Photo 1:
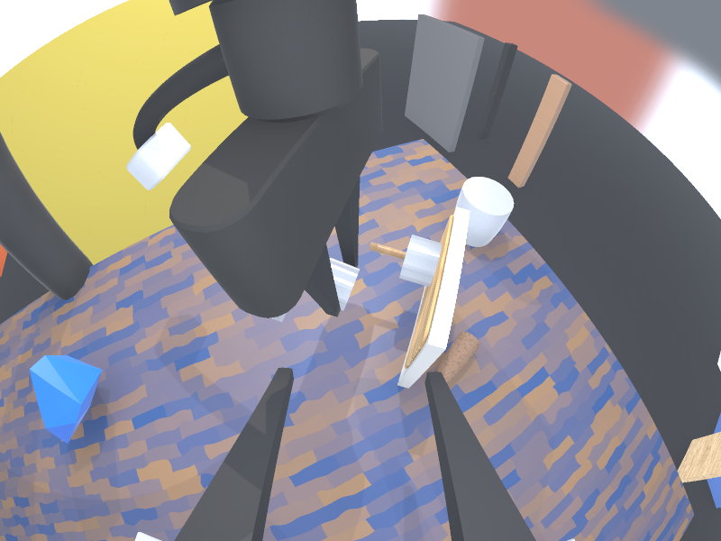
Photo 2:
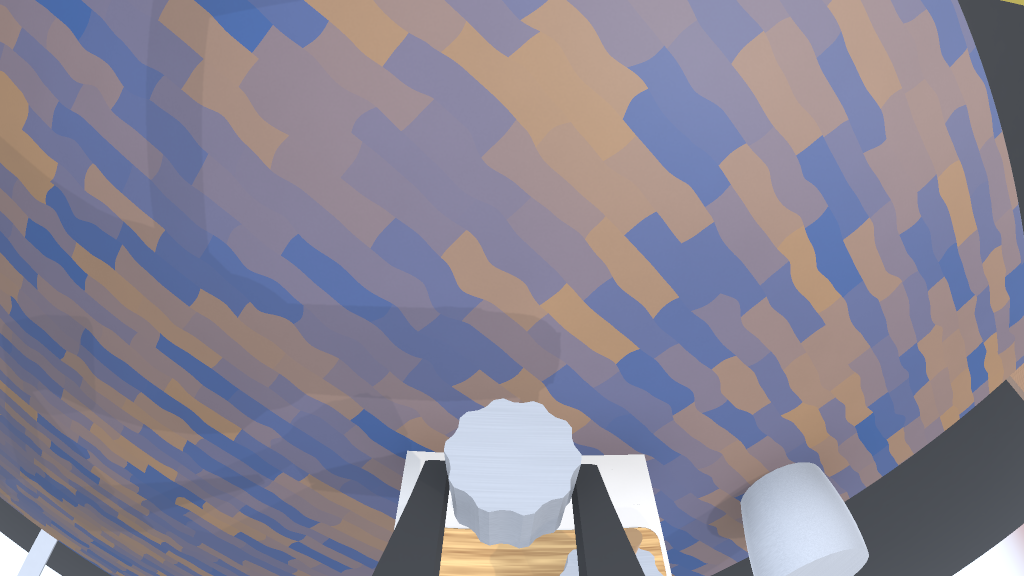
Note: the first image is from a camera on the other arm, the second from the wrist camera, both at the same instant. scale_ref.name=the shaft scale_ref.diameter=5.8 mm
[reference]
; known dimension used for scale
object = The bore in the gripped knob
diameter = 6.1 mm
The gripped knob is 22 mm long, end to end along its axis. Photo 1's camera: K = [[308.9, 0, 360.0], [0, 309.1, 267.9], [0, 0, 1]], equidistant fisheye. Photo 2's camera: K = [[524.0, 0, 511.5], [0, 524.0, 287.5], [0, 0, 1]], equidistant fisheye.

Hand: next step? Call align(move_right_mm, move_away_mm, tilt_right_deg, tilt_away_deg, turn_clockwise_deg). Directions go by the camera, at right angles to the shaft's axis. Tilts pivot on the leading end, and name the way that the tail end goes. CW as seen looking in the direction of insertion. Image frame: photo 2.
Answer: align(33.9, -3.9, -2, 10, 0)
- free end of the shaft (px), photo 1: [370, 245]
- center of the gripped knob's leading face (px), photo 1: [351, 290]
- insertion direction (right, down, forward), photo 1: [0.95, 0.29, -0.14]
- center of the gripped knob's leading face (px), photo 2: [510, 493]
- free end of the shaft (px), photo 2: [631, 536]
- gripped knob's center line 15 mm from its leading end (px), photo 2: [511, 467]
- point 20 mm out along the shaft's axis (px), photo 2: [649, 493]
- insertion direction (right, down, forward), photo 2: [-0.04, 0.84, 0.53]
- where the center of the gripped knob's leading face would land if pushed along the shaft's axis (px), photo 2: [509, 499]
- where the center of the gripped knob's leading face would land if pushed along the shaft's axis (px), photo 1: [355, 291]
